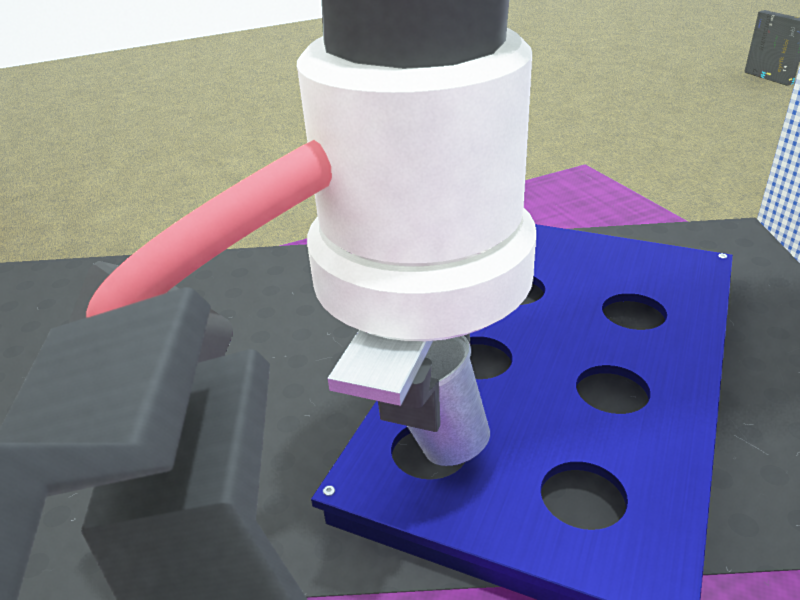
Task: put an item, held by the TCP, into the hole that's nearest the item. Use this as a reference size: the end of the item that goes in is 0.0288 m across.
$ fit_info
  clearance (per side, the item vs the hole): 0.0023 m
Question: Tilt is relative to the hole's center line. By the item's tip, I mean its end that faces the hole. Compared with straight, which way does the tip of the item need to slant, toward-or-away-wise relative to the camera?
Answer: Away from the camera
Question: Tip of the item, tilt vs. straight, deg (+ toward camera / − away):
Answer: 7°
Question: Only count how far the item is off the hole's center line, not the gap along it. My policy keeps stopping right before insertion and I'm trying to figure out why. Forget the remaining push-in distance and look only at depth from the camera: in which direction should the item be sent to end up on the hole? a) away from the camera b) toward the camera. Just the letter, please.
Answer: a
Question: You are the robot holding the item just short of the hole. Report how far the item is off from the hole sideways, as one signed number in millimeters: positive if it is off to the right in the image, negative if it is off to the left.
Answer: +12 mm
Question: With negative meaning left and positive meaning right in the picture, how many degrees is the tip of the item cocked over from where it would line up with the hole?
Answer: 19°
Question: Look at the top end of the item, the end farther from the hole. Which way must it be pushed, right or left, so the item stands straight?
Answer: Right
